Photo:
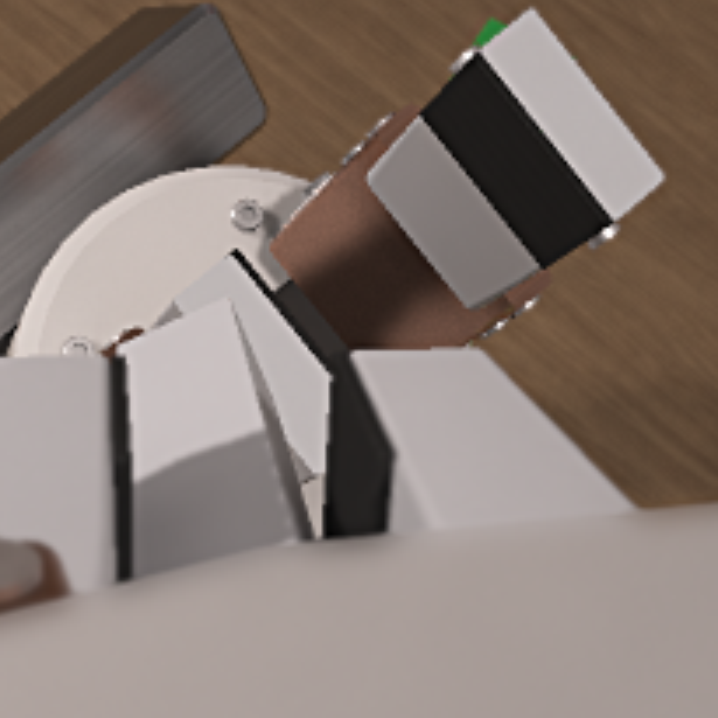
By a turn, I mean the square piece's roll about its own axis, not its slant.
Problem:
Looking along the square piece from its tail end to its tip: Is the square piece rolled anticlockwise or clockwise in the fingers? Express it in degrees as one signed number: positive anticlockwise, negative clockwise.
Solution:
+24
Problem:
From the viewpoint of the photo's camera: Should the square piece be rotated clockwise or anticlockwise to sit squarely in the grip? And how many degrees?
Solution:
Clockwise, 24 degrees
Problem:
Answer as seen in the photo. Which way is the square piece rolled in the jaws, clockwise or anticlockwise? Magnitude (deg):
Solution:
Anticlockwise, 24 degrees
